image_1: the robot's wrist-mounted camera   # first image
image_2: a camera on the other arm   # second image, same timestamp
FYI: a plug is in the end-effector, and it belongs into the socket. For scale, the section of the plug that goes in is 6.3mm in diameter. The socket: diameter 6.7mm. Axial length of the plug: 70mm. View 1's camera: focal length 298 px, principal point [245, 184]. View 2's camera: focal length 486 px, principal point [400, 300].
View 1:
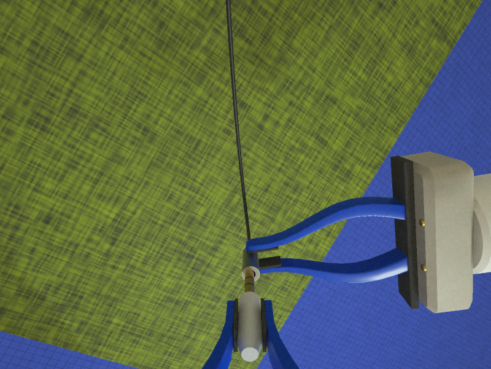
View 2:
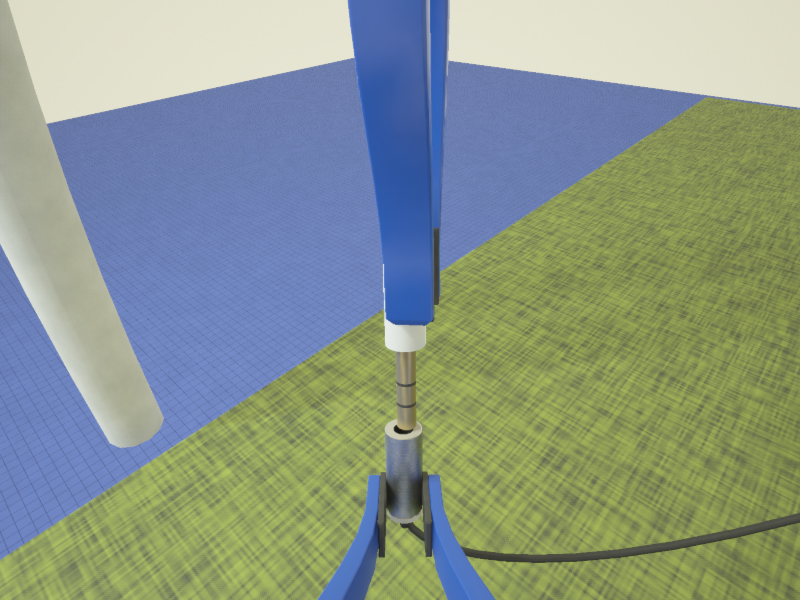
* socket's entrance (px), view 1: [250, 274]
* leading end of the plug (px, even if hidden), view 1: [249, 273]
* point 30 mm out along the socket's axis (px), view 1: [251, 301]
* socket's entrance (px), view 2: [403, 428]
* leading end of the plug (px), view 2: [406, 426]
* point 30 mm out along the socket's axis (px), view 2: [402, 345]
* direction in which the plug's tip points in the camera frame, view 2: [0.02, 0.95, 0.32]
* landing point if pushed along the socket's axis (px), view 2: [406, 427]
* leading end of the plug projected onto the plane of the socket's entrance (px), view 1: [249, 273]

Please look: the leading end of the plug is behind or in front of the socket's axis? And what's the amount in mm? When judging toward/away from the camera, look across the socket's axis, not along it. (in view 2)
behind, 0.8 mm

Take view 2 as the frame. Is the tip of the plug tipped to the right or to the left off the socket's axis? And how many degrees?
0°
